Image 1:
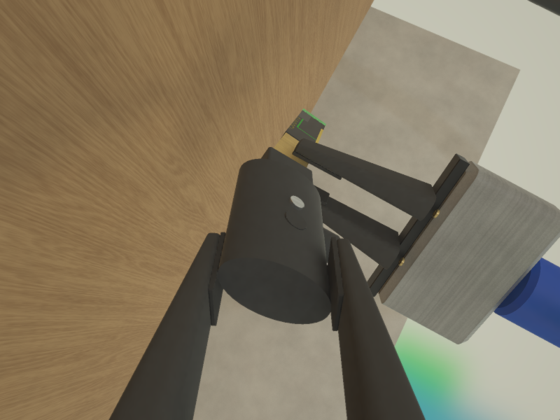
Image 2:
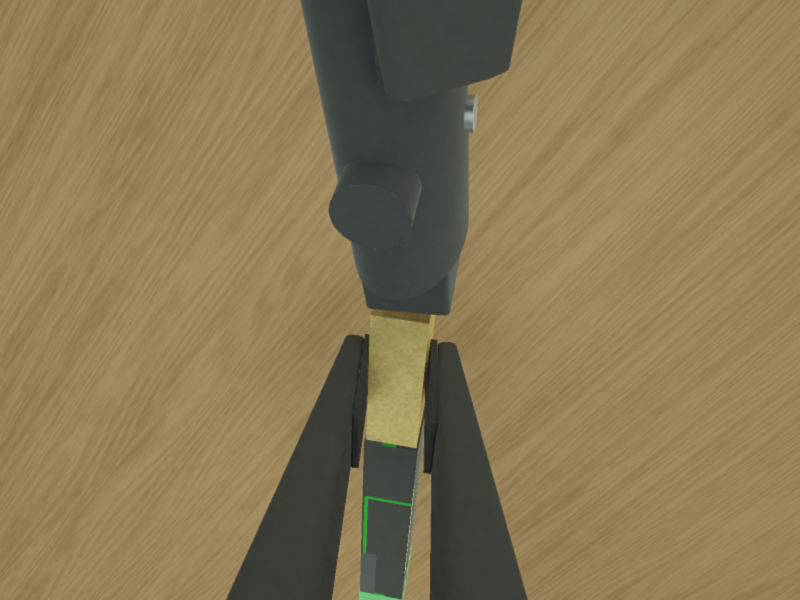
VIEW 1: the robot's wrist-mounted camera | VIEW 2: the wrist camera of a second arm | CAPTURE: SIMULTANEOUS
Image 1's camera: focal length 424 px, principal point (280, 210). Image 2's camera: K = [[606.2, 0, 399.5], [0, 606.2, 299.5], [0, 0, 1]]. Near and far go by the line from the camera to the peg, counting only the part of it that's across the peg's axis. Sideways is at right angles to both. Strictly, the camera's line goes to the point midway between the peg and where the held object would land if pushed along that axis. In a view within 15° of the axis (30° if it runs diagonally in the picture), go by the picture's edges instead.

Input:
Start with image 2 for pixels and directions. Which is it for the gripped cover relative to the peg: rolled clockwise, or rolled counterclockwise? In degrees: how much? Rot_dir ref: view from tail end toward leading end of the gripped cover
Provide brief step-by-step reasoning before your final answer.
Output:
Across its leading end, its midline runs from (377, 268) to (456, 275)
Matched to the peg, that would run from (376, 269) to (457, 274)
So it's rolled about 1° clockwise
=> 1 deg clockwise

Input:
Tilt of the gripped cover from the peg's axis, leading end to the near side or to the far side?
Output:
far side

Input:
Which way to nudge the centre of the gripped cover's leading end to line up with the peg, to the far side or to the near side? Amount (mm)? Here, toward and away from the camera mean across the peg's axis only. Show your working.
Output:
Image 2: leading end at (416, 271), peg at (406, 294)
Image 1: leading end at (281, 173), peg at (281, 171)
Let g be the gap along the axis, d the offset away from image 2's camera, and s the offset to the right in image 2
s ≈ 2.0 mm
In image 2 it looks 5.7 mm out along the axis: 0.81 g + 0.59 d = 5.7
In image 1 it looks 0.3 mm across the axis (right is positive): -1.0 d - 0.05 s = 0.3
Solving: g = 7.3 mm, d = -0.4 mm
=> 0.4 mm to the far side

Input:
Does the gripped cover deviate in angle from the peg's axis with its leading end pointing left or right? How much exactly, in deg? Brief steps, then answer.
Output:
Leading end at (416, 271)
30 mm back along its center line: (406, 172)
If it were straight, that would be at (426, 155)
The difference has a component of 18.1 px left
At about 4.75 px/mm, that's 18.1 / 4.75 = 3.8 mm
Its tail end leans asin(3.8 / 30) = 7° that way, so its leading end points right
=> 7 deg right

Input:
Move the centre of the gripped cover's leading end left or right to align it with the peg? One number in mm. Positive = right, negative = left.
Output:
-2.0

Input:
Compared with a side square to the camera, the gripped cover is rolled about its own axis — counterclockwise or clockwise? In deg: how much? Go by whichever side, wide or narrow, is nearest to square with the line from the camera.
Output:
14 deg clockwise

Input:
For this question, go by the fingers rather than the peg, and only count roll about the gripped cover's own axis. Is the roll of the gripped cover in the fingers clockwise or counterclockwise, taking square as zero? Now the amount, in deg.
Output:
31 deg clockwise

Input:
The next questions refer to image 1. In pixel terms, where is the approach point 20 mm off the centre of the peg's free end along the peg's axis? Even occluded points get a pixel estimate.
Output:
(274, 183)

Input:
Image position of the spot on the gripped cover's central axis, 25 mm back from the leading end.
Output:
(279, 200)

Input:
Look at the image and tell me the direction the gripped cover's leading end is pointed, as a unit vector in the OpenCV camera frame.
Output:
[0.02, -0.57, 0.82]

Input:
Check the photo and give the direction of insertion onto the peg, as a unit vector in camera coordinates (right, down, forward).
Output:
[0.17, -0.37, 0.91]

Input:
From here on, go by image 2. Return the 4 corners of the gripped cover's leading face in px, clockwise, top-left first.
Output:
(387, 232), (463, 237), (449, 317), (365, 309)

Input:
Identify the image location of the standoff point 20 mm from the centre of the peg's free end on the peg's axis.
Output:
(411, 225)

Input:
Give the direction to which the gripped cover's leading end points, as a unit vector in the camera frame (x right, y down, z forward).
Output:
[0.09, 0.65, 0.75]

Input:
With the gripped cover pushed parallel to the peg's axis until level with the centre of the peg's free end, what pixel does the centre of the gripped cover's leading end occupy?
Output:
(414, 296)

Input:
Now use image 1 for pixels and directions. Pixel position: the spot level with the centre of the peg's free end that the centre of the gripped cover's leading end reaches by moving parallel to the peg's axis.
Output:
(283, 169)
